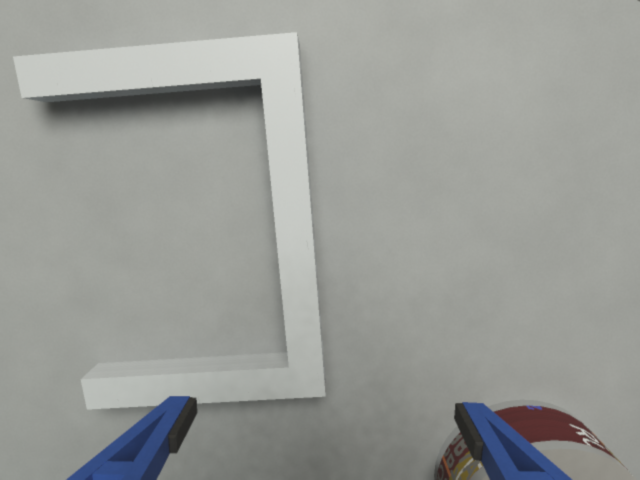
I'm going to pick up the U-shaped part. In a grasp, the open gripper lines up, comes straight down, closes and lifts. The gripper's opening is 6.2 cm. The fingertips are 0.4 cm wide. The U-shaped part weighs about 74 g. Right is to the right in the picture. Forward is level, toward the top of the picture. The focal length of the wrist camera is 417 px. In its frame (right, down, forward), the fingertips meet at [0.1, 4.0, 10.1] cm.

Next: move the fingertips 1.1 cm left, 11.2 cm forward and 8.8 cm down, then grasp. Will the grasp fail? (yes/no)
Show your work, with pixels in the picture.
Open fingertips: [222, 19] and [379, 19]
Their height above the table: 1.0 cm
Way in: clear.
Between the pads: nothing. They close 0.4 cm to the side of it.
Answer: yes

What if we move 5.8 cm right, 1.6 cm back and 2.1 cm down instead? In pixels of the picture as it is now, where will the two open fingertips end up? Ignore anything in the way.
[416, 413] and [628, 418]

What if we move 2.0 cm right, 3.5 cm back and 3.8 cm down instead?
[293, 430] and [472, 434]

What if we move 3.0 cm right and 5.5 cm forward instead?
[321, 173] and [614, 177]

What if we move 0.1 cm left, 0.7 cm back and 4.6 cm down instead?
[234, 345] and [410, 348]

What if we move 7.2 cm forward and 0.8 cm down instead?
[188, 99] and [465, 102]

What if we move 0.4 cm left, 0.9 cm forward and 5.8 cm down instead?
[234, 292] and [400, 295]
